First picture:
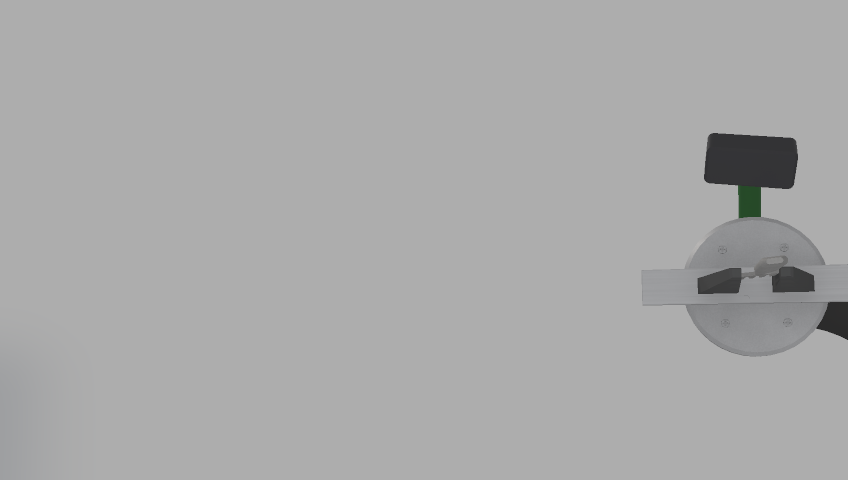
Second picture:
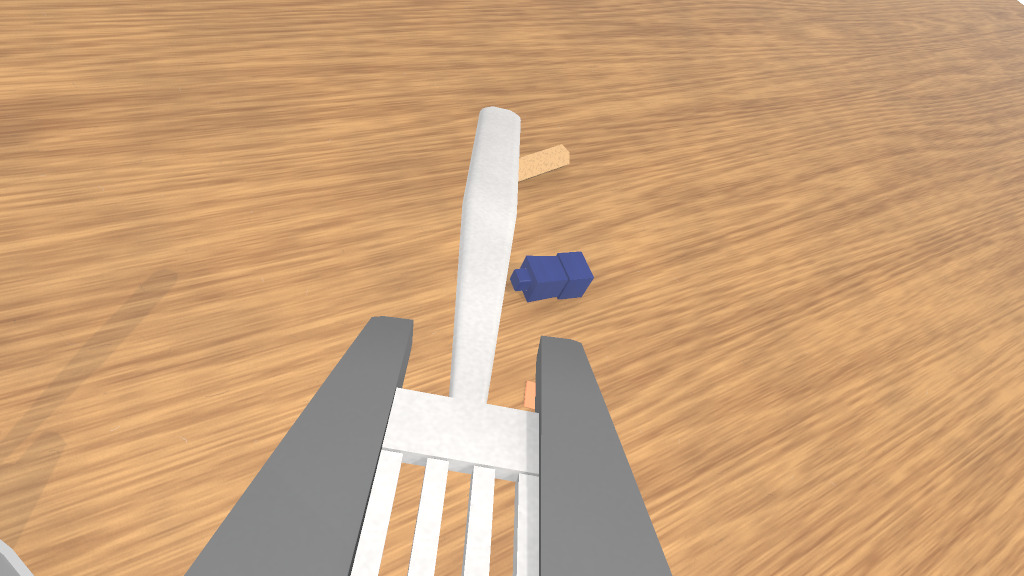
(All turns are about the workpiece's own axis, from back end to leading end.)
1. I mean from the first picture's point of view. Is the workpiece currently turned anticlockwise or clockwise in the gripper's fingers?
Anticlockwise

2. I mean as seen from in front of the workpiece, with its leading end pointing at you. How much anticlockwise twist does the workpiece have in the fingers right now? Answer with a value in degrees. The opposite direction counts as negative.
5

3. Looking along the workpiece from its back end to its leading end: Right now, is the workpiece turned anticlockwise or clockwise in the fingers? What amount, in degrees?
Clockwise, 5°
